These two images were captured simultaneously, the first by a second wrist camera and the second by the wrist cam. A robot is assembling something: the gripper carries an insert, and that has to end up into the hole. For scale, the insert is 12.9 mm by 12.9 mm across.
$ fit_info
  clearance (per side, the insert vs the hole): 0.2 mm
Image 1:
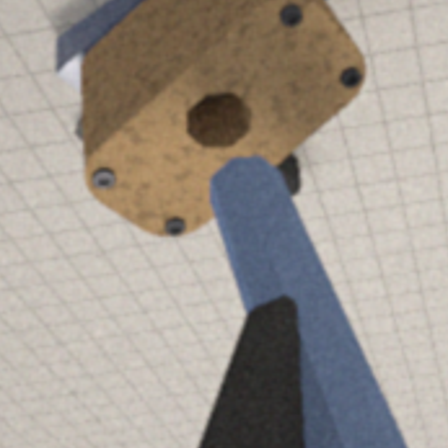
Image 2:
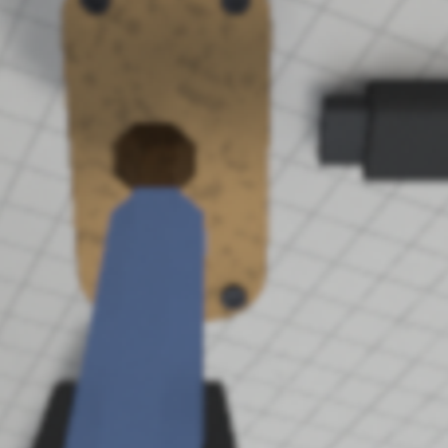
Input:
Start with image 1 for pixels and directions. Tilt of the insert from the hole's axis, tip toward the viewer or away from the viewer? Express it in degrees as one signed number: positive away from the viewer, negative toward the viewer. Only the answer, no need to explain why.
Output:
1
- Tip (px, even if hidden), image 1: (244, 184)
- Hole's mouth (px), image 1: (219, 121)
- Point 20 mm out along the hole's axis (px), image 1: (236, 175)
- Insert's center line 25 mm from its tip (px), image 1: (277, 269)
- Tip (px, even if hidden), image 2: (158, 228)
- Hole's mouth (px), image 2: (154, 159)
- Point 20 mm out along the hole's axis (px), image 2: (146, 224)
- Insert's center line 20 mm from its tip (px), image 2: (150, 306)
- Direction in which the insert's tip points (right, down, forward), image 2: [-0.02, -0.39, 0.92]
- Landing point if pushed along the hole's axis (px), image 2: (165, 159)
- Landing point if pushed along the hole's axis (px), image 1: (225, 125)
